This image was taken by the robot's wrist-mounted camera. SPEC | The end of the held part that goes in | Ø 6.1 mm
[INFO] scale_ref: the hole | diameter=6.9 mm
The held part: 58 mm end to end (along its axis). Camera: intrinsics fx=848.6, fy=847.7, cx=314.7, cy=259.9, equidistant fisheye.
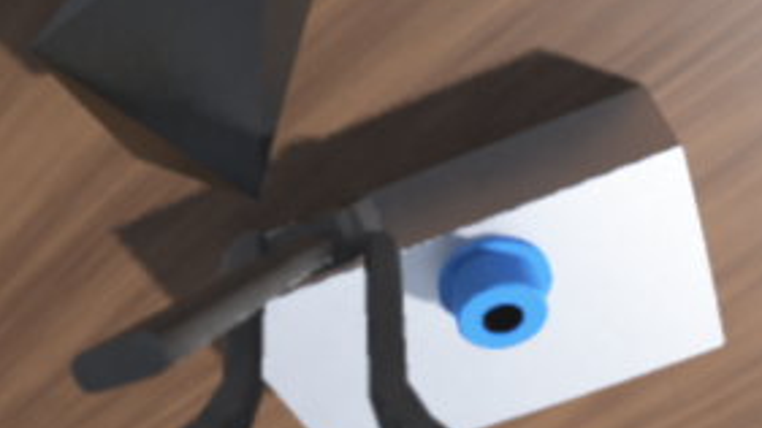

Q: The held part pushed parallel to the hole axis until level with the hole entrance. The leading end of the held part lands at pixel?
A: (357, 206)
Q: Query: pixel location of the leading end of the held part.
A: (358, 220)
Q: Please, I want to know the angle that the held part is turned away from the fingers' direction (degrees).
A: 49
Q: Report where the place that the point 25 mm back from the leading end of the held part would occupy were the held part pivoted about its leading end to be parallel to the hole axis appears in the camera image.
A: (366, 365)
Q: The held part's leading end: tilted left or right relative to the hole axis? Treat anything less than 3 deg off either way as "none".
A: right
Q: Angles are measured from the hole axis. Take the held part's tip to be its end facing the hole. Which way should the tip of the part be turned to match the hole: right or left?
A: Left
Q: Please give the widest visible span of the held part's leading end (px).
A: 47
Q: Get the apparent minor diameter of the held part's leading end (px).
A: 44
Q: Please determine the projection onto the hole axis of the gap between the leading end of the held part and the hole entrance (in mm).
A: 3
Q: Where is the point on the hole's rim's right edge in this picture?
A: (525, 315)
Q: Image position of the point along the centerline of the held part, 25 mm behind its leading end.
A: (289, 261)
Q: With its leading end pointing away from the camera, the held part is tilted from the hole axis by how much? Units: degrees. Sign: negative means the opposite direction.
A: +32
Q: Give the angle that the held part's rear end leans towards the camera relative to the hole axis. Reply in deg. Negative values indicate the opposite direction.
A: +32
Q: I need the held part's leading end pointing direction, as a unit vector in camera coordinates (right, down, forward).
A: [0.33, -0.21, 0.92]
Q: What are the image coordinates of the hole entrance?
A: (503, 319)
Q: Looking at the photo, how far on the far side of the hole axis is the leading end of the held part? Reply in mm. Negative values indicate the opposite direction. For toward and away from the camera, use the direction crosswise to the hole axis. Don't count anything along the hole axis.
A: -26
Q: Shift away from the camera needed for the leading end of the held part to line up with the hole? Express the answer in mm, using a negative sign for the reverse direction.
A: +26
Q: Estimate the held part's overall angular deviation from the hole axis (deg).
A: 34
